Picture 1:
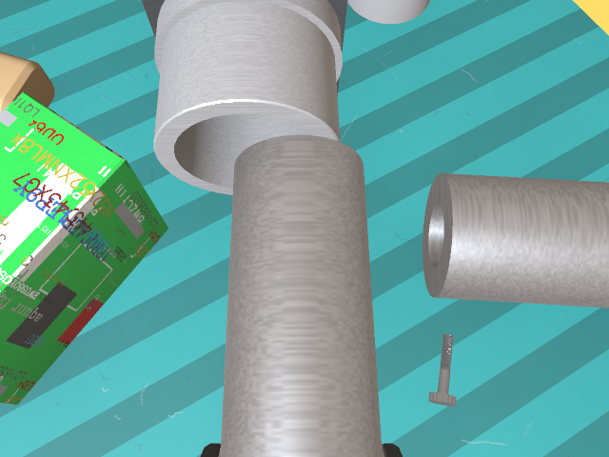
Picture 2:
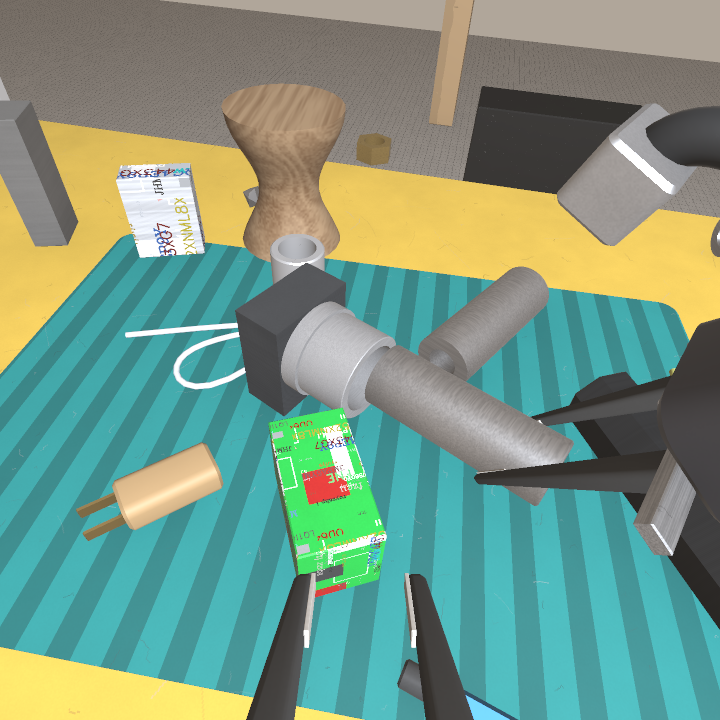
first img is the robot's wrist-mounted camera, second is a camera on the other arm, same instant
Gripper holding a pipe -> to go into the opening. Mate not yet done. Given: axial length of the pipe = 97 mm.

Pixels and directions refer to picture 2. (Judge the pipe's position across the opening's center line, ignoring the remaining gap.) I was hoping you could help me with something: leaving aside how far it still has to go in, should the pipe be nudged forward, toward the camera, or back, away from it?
forward
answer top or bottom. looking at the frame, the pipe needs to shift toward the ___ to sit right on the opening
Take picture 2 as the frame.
bottom
